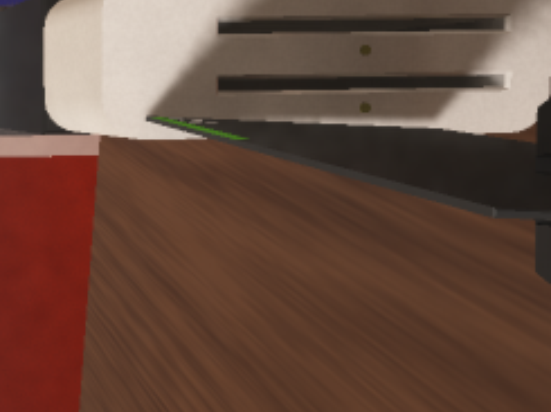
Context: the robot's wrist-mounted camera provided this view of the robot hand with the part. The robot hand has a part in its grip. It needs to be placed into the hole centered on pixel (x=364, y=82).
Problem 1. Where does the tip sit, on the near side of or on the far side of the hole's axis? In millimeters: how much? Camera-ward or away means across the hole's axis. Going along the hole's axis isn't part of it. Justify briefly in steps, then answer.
Tip at (291, 124), hole at (364, 82)
Gap along the axis ≈ 1.7 mm
Pushed straight in, it lands at (285, 124)
Its miss has a component of 77.4 px to the near side
Scale that way ≈ 5.19 px/mm
Offset = 77.4 / 5.19 = 14.9 mm
=> 14.9 mm to the near side
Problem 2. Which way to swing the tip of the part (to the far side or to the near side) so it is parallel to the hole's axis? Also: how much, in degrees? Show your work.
If it were straight, the part would be seen about 31° from end-on
It's seen about 28° from end-on
Its rear end leans 31 - 28 = 3° to the near side, so its tip points to the far side
=> 3° to the near side
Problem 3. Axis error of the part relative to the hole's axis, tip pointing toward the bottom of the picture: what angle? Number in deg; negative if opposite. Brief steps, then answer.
Tip at (291, 124)
50 mm back along its center line: (494, 164)
If it were straight, that would be at (519, 136)
The difference has a component of 28.1 px toward the bottom of the picture
At about 7.87 px/mm, that's 28.1 / 7.87 = 3.6 mm
Its rear end leans asin(3.6 / 50) = 4° that way, so its tip points toward the top of the picture
=> -4
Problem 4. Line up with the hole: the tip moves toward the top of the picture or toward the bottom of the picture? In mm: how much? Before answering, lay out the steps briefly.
Tip at (291, 124), hole at (364, 82)
Gap along the axis ≈ 1.7 mm
Pushed straight in, it lands at (285, 124)
Its miss has a component of 41.9 px toward the bottom of the picture
Scale that way ≈ 5.32 px/mm
Offset = 41.9 / 5.32 = 7.9 mm
=> 7.9 mm up
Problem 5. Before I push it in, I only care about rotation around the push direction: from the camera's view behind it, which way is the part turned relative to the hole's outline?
Clockwise
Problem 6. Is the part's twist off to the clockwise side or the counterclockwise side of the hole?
clockwise
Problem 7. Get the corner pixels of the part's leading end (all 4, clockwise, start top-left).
(152, 116), (430, 127), (430, 132), (152, 120)
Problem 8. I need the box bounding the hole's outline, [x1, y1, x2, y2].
[220, 74, 507, 91]
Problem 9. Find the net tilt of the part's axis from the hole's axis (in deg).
5
